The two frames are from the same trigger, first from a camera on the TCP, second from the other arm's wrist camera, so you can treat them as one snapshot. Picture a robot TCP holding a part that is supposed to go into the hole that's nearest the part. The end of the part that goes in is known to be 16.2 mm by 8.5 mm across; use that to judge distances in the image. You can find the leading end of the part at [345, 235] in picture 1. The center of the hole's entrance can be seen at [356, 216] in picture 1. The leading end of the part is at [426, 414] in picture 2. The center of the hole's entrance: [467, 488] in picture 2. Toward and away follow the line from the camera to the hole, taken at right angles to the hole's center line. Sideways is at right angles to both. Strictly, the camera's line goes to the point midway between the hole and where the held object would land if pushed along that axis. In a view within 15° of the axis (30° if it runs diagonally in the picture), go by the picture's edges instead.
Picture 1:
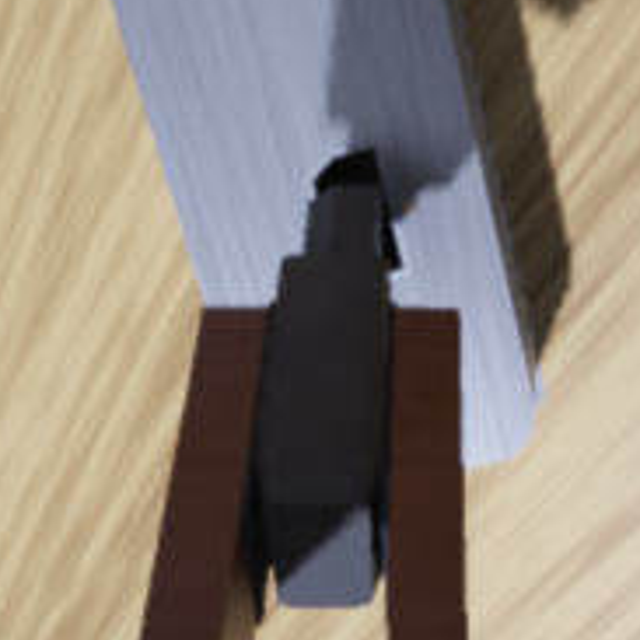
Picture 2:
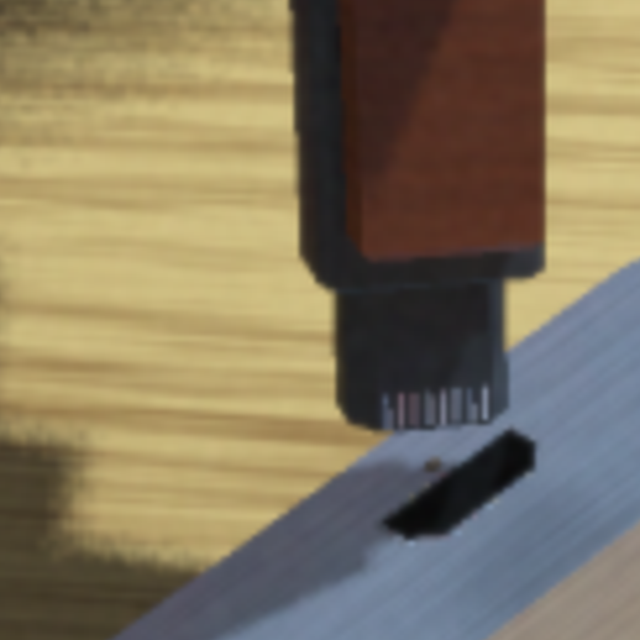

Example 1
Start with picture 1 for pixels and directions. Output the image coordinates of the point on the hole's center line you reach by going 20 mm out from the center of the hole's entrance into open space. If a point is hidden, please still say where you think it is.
[331, 259]
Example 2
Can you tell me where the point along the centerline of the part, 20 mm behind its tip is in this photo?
[336, 352]
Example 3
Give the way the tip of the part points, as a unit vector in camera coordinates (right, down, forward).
[-0.03, -0.71, 0.70]
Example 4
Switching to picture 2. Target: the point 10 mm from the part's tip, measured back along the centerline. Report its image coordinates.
[424, 318]
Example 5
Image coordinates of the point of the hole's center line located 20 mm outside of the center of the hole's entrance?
[381, 332]
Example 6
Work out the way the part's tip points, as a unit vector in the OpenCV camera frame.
[-0.04, 0.90, 0.44]
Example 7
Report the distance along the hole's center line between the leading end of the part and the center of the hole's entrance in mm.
9.7 mm
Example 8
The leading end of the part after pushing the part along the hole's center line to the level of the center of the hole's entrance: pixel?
[467, 488]
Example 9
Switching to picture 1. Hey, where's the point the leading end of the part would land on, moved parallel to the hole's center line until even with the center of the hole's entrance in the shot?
[357, 216]
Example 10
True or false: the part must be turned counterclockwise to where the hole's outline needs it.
True
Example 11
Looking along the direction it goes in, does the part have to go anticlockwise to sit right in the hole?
Yes
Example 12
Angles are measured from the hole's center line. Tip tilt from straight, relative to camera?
21° toward the camera.
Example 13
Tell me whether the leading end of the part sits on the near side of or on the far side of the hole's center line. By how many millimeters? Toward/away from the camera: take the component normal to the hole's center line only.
0.1 mm to the near side
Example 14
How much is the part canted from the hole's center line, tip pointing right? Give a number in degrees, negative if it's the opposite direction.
-17
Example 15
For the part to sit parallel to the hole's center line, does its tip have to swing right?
Yes
